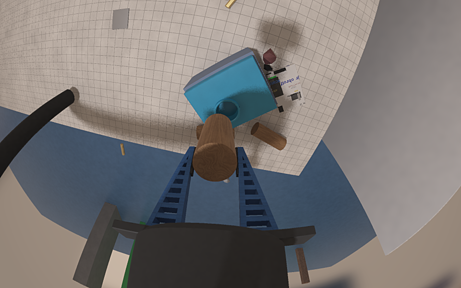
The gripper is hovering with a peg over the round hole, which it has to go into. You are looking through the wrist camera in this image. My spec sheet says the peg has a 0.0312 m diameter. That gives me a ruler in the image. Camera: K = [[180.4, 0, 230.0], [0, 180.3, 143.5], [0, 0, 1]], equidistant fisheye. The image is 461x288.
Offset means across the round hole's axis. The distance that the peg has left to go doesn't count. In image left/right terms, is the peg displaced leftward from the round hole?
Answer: Yes

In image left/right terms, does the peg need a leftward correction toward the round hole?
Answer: No

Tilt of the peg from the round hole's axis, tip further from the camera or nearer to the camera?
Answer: Further

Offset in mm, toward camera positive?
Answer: 13 mm

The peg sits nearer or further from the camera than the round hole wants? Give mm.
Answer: Nearer, 13 mm.
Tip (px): (217, 127)
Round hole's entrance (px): (227, 112)
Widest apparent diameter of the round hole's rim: 22 px
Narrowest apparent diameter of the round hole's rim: 20 px
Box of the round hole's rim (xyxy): [216, 101, 238, 121]
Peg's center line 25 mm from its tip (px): (217, 135)
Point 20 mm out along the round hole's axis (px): (226, 118)
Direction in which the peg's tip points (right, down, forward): [-0.04, -0.39, 0.92]
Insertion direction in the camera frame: [0.00, -0.57, 0.82]
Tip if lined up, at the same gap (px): (226, 137)
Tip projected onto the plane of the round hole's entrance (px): (220, 103)
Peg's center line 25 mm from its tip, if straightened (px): (216, 139)
